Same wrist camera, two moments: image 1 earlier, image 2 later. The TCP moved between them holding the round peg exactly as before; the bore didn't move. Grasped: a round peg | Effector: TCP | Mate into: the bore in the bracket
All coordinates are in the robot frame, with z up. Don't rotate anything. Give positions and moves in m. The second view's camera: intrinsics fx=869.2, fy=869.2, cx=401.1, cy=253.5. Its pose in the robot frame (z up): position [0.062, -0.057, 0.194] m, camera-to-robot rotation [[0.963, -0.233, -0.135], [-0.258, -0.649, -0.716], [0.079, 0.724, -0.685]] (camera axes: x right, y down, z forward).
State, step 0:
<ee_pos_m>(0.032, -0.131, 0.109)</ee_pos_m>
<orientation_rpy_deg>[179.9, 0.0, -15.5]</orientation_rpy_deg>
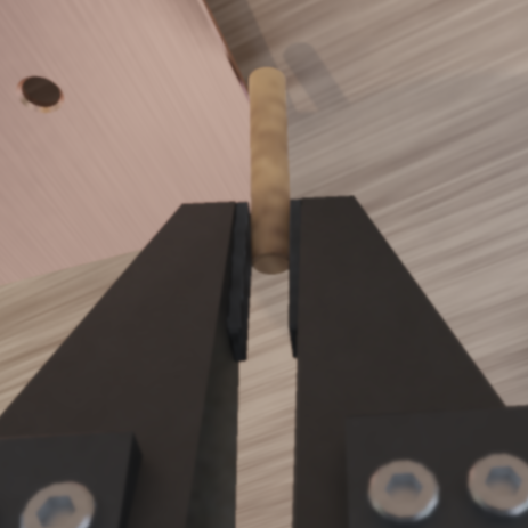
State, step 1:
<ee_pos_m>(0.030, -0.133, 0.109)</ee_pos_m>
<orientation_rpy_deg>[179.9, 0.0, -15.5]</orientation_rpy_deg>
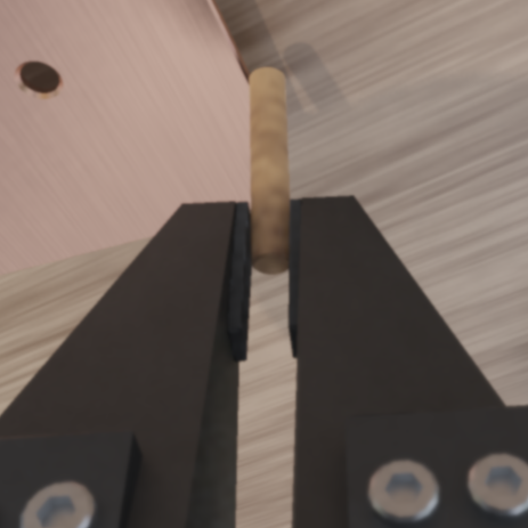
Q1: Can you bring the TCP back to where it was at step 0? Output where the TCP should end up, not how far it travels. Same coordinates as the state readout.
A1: (0.032, -0.131, 0.109)
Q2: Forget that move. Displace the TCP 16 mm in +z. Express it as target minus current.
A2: (0.000, 0.000, 0.016)
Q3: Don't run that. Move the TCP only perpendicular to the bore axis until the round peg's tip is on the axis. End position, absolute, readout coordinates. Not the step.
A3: (-0.002, -0.123, 0.109)
